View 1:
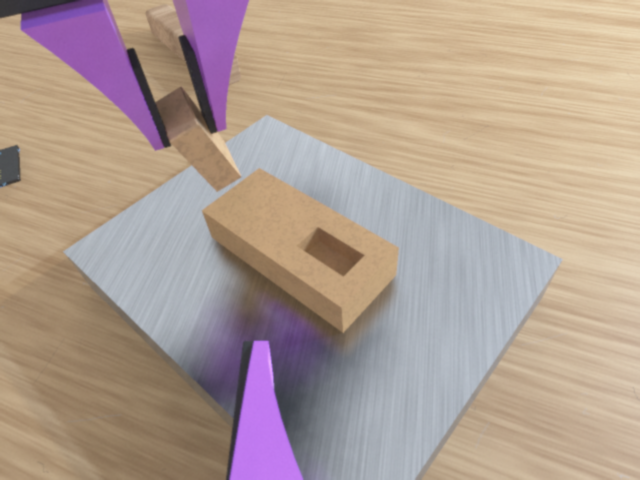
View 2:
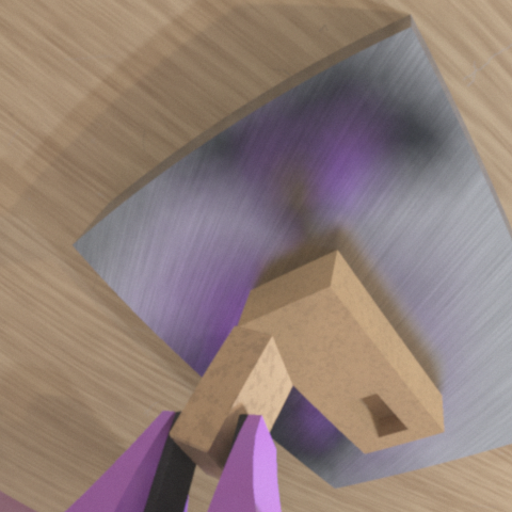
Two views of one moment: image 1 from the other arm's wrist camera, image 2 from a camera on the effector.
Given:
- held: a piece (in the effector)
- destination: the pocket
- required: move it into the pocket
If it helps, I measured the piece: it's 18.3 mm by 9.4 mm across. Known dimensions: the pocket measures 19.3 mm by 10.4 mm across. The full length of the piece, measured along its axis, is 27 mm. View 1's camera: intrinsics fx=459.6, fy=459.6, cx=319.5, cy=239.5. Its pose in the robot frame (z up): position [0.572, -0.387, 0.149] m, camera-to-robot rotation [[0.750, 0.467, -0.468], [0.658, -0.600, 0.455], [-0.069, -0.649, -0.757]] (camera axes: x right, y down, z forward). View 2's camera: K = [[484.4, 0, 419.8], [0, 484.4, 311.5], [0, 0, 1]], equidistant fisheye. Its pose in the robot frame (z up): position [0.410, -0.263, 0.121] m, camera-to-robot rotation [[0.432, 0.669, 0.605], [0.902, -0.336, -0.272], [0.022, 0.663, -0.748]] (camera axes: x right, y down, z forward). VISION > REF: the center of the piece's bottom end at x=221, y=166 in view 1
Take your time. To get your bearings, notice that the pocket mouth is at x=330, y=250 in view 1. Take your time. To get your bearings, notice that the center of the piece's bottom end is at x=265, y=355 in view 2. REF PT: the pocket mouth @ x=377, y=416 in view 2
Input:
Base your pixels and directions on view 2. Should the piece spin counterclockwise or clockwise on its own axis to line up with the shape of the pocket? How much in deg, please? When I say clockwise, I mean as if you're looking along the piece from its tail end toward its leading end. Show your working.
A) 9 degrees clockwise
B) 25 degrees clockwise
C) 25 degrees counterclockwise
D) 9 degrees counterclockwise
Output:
Across its leading end, its midline runs from x=249, y=351 to x=282, y=360
Matched to the pocket, that would run from x=253, y=356 to x=278, y=354
So it's rolled about 25° clockwise
=> C

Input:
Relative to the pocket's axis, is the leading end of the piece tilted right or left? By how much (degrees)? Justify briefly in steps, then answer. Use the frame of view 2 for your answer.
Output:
Leading end at x=265, y=355
20 mm back along its center line: x=222, y=432
If it were straight, that would be at x=246, y=431
The difference has a component of 26.5 px left
At about 4.95 px/mm, that's 26.5 / 4.95 = 5.4 mm
Its tail end leans asin(5.4 / 20) = 16° that way, so its leading end points right
=> Right, 16 degrees

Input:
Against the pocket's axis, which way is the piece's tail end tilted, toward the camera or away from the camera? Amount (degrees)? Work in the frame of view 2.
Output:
Away, 12 degrees

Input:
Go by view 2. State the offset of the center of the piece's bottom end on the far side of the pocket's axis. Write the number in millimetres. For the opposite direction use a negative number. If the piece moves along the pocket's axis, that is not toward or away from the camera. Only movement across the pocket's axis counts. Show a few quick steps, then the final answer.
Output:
View 2: leading end at x=265, y=355, pocket at x=377, y=416
View 1: leading end at x=221, y=166, pocket at x=330, y=250
Let g be the gap along the axis, d the offset away from view 2's camera, and s the offset to the right in view 2
s ≈ -29.8 mm
In view 2 it looks -11.7 mm out along the axis: 0.81 g + 0.58 d + 0.08 s = -11.7
In view 1 it looks 31.0 mm out along the axis: 0.63 g - 0.77 d + 0.1 s = 31.0
Solving: g = 12.7 mm, d = -33.8 mm
=> -33.8

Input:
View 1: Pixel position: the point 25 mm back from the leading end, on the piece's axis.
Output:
x=179, y=118

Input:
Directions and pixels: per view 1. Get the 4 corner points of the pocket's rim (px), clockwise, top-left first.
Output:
x=296, y=245, x=317, y=226, x=364, y=255, x=343, y=276

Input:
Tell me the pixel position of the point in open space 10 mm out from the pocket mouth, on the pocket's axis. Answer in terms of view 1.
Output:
x=328, y=229

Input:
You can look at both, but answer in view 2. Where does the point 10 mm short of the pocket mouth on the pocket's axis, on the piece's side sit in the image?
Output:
x=376, y=445

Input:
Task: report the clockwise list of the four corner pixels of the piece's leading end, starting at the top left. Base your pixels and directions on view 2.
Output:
x=237, y=326, x=272, y=335, x=291, y=382, x=260, y=373

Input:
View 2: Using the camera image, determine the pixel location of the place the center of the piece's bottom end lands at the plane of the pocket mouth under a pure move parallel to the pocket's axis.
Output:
x=276, y=316

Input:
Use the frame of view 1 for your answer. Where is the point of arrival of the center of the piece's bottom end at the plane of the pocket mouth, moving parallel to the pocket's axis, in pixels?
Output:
x=229, y=194

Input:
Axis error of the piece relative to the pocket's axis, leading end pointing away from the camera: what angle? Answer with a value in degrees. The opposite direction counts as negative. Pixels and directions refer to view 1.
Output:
11

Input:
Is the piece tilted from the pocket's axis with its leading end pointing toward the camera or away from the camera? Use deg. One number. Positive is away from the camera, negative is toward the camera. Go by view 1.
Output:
11
